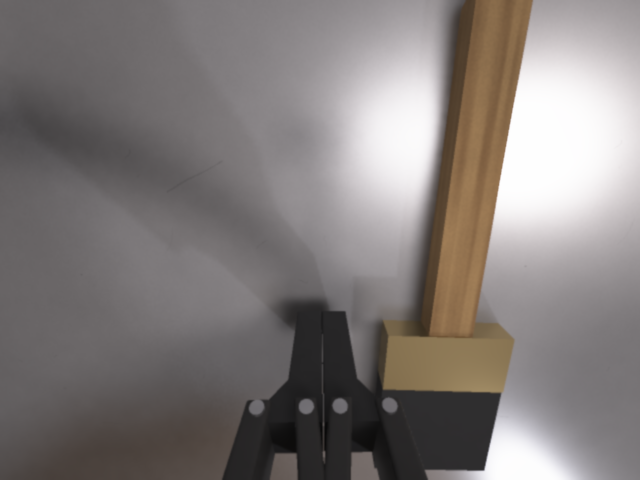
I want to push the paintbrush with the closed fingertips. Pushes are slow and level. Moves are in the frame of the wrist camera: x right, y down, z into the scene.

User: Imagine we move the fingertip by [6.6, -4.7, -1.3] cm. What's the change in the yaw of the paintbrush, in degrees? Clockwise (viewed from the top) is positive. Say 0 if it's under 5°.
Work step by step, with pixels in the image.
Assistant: The push goes from [321, 329] to [494, 214].
In the image, it goes mostly right.
The center of mass is at [447, 320].
The push's line passes above the center of mass.
Pushing right, above the center of mass, turns it clockwise.
Answer: 17
